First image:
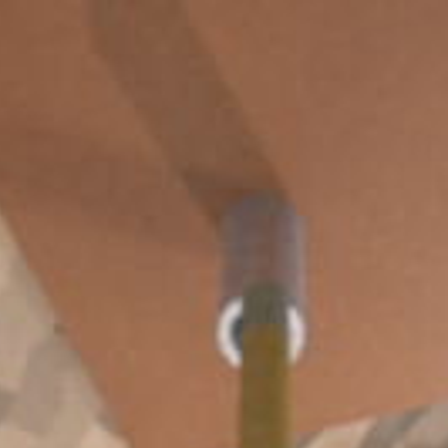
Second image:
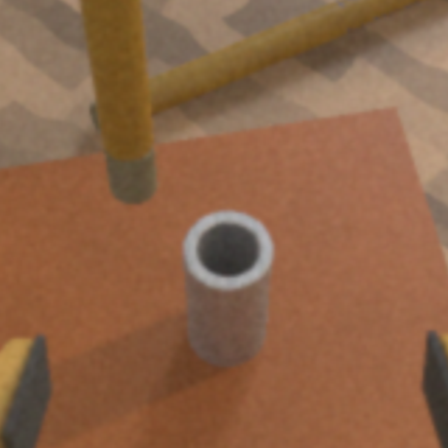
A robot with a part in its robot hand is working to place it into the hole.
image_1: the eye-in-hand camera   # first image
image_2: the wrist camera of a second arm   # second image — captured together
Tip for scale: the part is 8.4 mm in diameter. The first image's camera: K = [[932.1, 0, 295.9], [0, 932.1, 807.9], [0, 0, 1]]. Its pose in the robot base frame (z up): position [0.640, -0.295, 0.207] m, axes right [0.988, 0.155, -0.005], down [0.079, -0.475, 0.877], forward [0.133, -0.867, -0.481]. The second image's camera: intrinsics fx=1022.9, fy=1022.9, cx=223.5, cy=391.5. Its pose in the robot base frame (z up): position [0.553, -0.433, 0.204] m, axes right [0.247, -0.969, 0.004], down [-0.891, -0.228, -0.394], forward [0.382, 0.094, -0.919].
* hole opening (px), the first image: (259, 336)
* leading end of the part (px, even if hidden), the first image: (265, 300)
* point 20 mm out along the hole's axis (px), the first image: (257, 405)
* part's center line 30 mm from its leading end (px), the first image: (264, 418)
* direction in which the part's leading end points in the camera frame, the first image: [-0.01, -0.88, 0.48]
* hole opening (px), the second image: (227, 248)
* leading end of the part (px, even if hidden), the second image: (134, 188)
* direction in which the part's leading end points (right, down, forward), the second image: [-0.01, 0.41, 0.91]
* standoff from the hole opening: 15 mm
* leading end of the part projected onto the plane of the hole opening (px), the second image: (140, 232)
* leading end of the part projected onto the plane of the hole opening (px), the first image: (267, 250)
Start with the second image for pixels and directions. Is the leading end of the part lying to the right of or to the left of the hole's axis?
left
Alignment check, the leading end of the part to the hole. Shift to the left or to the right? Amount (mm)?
right, 16 mm
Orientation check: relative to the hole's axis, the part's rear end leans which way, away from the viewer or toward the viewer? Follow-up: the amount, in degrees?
away, 1 degree
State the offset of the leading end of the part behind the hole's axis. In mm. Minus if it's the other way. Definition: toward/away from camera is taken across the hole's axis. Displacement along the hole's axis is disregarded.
5
